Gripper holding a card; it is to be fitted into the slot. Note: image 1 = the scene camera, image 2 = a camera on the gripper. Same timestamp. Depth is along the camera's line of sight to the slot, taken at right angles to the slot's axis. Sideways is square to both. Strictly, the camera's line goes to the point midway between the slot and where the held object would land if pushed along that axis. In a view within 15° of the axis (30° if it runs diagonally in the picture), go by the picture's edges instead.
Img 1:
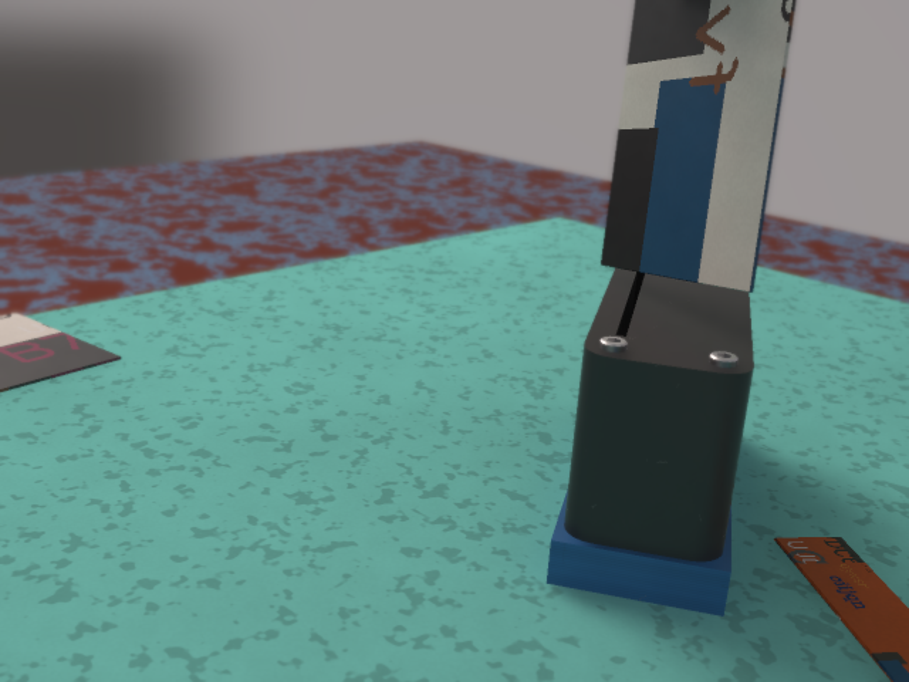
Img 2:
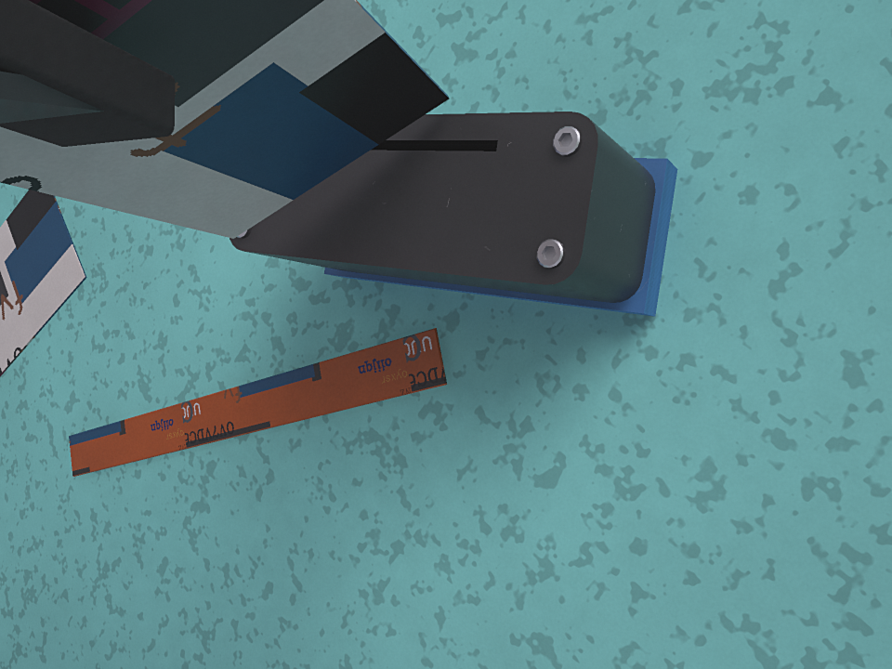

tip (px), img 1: [668, 277]
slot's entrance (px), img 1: [632, 297]
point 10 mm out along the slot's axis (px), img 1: [638, 252]
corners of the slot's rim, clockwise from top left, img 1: [638, 267], [646, 268], [626, 336], [615, 334]
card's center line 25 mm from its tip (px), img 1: [685, 156]
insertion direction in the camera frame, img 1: [-0.06, 0.94, 0.32]
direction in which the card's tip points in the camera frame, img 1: [-0.11, 0.99, 0.12]
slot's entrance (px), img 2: [378, 145]
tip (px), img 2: [335, 170]
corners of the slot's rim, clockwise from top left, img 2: [282, 140], [496, 140], [494, 151], [280, 149]
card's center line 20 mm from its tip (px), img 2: [283, 144]
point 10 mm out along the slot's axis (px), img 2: [348, 131]
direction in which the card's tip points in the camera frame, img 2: [0.32, 0.02, 0.95]
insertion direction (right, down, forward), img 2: [0.51, 0.05, 0.86]
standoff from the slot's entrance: 7 mm
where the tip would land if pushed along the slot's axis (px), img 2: [356, 178]
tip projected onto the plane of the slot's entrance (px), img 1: [664, 308]
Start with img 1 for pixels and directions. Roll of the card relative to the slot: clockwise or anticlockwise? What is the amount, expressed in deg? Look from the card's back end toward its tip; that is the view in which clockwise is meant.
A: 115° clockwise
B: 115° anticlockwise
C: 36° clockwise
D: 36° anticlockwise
D
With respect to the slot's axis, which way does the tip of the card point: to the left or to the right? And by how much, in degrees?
0°
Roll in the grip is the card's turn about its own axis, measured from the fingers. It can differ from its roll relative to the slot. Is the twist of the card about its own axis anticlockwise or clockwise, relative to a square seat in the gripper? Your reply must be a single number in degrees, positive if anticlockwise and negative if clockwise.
28
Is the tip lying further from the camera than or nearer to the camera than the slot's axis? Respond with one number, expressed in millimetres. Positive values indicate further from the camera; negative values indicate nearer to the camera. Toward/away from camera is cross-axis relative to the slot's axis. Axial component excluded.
-5
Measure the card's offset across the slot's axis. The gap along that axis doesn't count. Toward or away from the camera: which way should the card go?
Away from the camera
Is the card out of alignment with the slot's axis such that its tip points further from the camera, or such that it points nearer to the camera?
nearer
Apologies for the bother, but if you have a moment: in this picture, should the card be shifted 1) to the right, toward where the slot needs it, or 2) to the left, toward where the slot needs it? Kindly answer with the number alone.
2
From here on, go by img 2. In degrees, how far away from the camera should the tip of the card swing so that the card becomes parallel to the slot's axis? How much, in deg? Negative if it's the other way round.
-12
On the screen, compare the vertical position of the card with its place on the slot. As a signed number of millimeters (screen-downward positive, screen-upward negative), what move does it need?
-8 mm
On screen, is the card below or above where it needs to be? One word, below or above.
below
